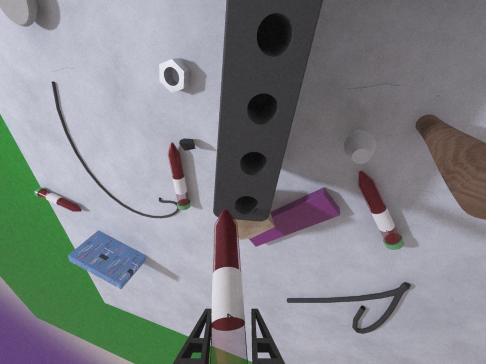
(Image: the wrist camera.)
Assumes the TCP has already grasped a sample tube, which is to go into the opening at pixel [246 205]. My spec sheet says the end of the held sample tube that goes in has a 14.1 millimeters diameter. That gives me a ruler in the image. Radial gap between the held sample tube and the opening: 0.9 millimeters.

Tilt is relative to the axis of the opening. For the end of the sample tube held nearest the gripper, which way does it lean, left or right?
right
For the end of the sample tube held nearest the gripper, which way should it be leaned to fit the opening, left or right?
left
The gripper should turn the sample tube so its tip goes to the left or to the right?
So the tip goes to the right.
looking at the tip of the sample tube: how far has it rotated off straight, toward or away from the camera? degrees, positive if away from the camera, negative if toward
-3.7°
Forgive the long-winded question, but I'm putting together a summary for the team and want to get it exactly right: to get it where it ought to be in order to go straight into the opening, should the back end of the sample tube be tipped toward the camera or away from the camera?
Toward
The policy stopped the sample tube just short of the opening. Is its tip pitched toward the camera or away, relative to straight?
Its tip is pitched toward the camera.
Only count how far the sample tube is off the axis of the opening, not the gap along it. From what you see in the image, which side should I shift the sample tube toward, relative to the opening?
The right
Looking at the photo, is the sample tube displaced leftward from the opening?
Yes
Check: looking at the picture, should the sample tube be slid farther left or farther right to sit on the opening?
Farther right
